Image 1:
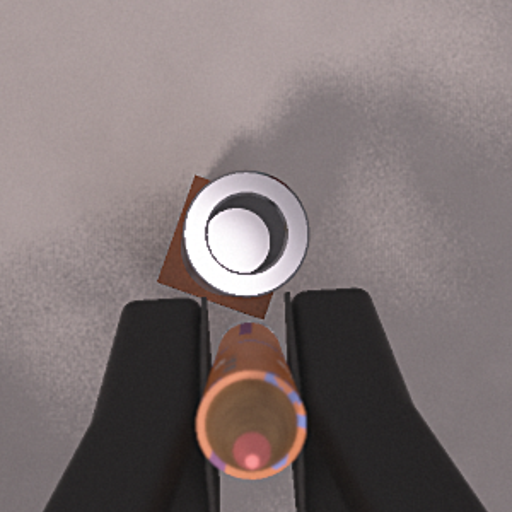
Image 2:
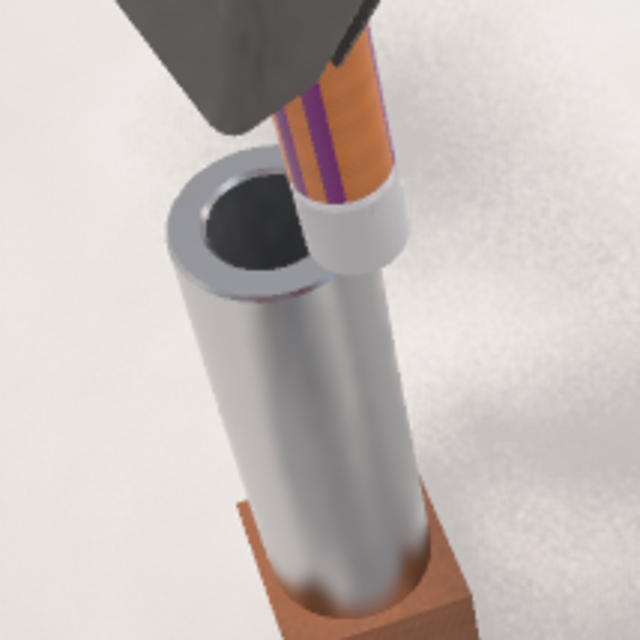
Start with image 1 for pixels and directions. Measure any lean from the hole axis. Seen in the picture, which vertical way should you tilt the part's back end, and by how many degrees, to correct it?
Up, 1.5°

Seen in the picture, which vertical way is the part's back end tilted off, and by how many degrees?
Down, 1.5°

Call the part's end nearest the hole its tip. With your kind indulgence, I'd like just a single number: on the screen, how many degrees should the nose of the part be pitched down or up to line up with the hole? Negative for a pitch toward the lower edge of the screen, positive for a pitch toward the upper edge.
-1.5°

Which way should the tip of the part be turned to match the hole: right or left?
Left

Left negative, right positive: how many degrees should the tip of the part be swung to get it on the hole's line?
-3.2°

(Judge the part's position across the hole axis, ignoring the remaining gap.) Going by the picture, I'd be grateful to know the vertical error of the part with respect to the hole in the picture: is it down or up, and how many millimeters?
Down, 16.4 mm

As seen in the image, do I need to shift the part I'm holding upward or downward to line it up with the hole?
upward
